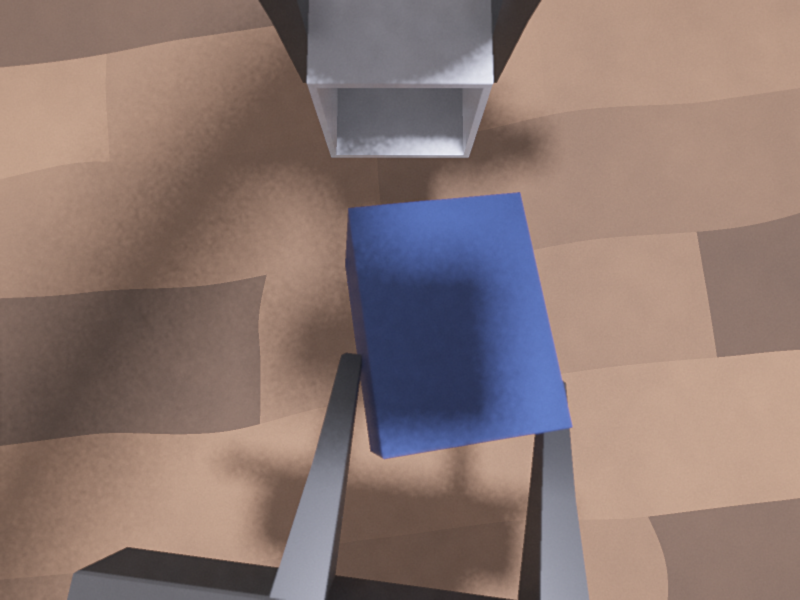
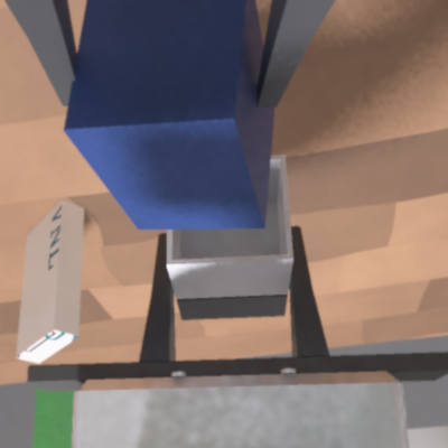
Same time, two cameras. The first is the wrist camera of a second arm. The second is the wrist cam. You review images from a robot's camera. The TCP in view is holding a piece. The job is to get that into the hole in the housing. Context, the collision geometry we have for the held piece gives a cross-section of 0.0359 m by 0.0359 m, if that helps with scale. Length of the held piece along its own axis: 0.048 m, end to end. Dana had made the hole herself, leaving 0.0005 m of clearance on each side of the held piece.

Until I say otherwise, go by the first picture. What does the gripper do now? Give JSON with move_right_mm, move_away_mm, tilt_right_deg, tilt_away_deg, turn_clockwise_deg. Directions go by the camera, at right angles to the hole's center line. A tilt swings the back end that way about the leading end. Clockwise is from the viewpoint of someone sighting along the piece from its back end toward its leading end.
{"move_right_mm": -5.4, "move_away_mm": 6.9, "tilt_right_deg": -9, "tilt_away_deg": 6, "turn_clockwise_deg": -7}
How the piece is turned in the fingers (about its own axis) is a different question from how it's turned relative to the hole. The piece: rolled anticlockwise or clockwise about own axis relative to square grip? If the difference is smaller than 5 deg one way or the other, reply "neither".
Clockwise
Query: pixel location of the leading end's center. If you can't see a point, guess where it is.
(422, 232)
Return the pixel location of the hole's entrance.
(399, 126)
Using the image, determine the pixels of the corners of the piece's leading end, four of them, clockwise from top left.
(347, 207), (520, 191), (475, 250), (344, 264)
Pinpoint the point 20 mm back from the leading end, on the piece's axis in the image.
(436, 314)
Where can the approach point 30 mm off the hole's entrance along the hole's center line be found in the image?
(399, 240)
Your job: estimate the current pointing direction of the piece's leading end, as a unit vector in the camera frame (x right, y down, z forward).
[-0.15, -0.96, 0.23]
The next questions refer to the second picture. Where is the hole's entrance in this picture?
(227, 208)
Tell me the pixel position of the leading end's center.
(206, 170)
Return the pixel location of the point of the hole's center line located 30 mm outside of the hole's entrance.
(224, 148)
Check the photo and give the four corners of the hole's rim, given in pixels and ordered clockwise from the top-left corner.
(173, 166), (280, 159), (287, 254), (172, 259)
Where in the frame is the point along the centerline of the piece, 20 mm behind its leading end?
(189, 129)
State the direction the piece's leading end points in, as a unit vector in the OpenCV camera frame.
[0.26, 0.26, 0.93]
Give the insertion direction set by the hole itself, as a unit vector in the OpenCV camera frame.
[0.11, 0.36, 0.92]
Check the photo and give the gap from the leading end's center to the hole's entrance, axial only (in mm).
30
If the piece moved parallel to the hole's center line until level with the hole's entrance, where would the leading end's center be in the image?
(212, 227)
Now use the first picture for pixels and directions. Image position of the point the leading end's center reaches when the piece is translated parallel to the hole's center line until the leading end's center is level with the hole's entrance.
(421, 112)
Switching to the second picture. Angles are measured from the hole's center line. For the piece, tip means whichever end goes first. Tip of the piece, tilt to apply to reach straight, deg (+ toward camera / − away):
6°
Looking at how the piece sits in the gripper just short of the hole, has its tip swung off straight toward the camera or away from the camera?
Its tip has swung 6° away from the camera.
